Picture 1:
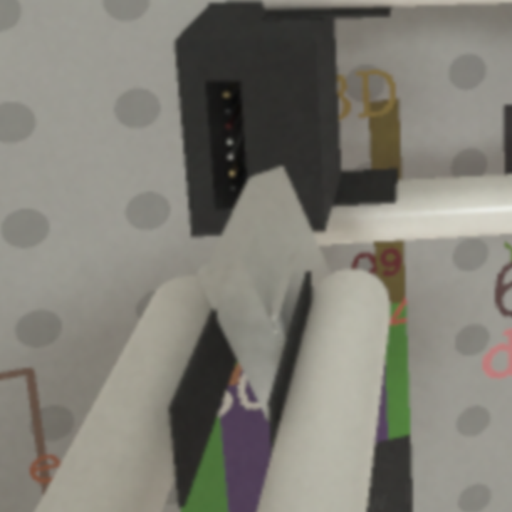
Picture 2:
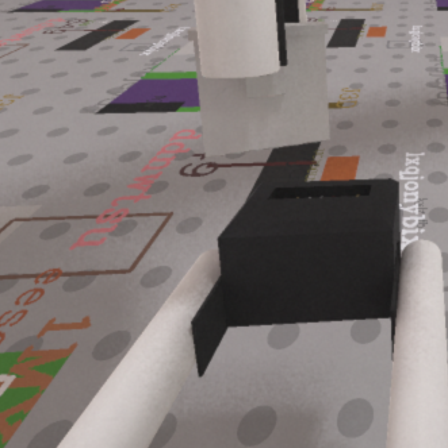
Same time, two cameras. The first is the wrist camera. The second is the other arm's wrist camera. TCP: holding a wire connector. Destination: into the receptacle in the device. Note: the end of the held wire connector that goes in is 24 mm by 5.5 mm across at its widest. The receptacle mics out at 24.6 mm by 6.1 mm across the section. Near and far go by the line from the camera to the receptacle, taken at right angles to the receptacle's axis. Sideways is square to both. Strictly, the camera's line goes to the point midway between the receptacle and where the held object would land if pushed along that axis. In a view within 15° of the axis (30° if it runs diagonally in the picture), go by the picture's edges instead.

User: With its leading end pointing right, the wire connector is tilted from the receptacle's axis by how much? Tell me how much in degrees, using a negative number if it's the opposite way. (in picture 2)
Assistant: 0
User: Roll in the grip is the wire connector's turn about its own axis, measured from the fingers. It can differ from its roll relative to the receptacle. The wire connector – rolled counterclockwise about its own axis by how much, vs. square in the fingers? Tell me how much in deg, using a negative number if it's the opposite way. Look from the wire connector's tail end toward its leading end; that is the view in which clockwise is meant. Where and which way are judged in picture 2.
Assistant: 19
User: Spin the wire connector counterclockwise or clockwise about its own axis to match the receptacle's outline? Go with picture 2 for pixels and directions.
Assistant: clockwise
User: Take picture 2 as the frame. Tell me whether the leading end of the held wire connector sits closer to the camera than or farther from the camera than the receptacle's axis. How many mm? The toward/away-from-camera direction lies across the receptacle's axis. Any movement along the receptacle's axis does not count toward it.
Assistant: 13 mm closer
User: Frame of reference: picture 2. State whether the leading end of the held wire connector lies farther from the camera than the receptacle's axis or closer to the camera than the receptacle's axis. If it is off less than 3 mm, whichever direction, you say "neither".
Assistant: closer
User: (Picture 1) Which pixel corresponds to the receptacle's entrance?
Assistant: [227, 146]
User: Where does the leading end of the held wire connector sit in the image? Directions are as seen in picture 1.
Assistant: [296, 235]
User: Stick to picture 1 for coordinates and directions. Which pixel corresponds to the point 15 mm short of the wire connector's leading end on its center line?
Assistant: [276, 296]
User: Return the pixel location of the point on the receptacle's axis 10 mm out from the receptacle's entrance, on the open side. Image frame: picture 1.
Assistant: [211, 174]
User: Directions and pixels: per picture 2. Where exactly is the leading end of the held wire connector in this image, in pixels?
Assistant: [270, 144]
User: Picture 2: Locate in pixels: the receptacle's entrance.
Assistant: [321, 191]
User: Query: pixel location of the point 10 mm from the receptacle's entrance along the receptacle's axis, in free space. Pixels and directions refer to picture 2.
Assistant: [319, 154]
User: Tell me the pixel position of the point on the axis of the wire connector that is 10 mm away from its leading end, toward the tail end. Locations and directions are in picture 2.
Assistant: [266, 99]
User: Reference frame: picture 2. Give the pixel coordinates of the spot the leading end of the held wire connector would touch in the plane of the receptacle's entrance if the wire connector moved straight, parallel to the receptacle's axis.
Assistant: [276, 224]
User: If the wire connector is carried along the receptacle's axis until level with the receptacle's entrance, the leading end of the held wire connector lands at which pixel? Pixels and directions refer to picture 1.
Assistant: [315, 176]
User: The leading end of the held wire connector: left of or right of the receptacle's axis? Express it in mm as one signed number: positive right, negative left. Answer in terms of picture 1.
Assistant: 16
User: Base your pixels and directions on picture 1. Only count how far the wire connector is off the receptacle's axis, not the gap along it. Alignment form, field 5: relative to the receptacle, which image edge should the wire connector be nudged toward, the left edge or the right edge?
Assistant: Left edge
